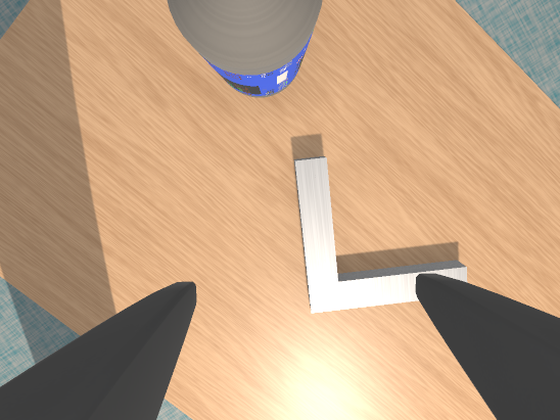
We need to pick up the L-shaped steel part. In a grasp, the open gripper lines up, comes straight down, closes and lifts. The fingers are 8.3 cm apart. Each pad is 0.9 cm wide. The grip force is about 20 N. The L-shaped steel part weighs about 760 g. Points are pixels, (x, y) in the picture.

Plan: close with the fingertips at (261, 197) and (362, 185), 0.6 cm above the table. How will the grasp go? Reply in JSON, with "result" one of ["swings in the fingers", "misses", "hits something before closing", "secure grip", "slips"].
{"result": "swings in the fingers"}
